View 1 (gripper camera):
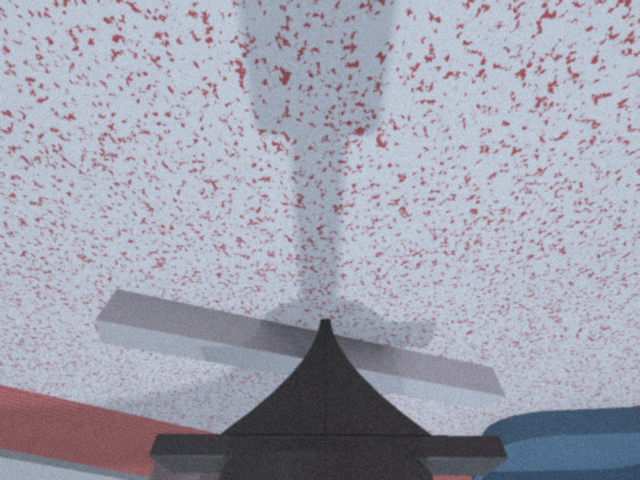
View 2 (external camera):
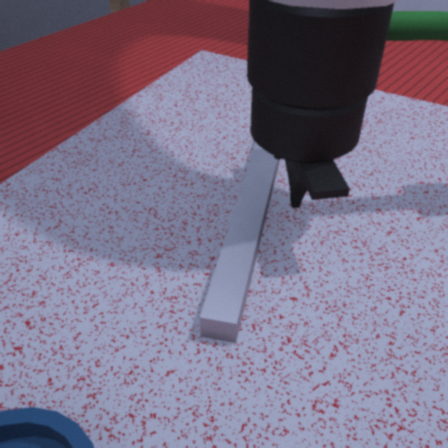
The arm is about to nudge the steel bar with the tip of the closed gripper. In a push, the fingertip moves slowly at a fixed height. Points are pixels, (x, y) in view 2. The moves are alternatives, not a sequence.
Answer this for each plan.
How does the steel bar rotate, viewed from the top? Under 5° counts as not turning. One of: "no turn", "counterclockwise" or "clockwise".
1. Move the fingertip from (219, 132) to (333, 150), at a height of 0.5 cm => clockwise
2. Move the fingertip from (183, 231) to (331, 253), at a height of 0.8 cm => counterclockwise
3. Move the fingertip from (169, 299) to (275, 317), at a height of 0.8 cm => counterclockwise
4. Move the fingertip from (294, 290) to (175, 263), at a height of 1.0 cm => clockwise
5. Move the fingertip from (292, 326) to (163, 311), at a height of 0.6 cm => clockwise
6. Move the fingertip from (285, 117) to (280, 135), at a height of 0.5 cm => no turn
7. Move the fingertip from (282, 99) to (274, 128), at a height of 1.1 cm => no turn
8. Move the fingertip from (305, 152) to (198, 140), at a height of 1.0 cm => counterclockwise
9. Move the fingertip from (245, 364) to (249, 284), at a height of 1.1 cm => no turn
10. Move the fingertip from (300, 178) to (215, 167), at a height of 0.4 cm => counterclockwise
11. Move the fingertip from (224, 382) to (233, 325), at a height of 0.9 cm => no turn
